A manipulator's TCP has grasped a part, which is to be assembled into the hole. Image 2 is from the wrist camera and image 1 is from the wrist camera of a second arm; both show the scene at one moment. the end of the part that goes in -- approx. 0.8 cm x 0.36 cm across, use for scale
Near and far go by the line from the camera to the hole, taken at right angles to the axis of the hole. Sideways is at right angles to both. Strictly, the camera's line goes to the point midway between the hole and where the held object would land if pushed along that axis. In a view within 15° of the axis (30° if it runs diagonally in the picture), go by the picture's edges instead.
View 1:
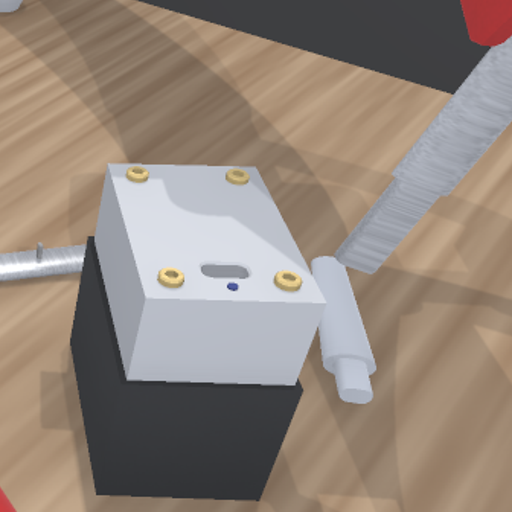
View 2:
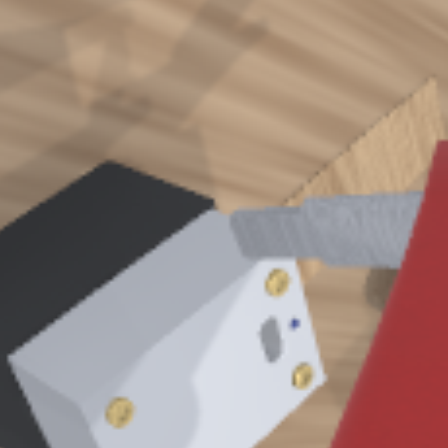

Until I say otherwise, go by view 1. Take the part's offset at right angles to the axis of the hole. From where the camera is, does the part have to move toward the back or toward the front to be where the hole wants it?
front
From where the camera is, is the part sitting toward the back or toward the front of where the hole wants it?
back
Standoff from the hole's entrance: 1 mm
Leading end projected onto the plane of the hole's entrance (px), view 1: (351, 269)
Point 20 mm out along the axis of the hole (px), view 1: (252, 178)
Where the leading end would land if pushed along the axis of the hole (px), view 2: (237, 231)
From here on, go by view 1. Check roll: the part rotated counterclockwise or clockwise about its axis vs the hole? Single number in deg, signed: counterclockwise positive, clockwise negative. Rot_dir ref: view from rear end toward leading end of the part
-4
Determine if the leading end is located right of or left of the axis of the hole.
Right
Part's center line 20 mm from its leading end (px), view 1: (424, 178)
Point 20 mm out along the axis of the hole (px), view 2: (360, 379)
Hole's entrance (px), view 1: (225, 269)
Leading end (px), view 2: (243, 233)
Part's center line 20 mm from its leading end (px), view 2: (324, 232)
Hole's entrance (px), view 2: (273, 341)
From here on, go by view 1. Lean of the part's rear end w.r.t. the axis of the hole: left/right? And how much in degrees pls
Right, 16°
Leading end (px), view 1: (353, 264)
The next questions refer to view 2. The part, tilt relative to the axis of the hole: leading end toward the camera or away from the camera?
Away
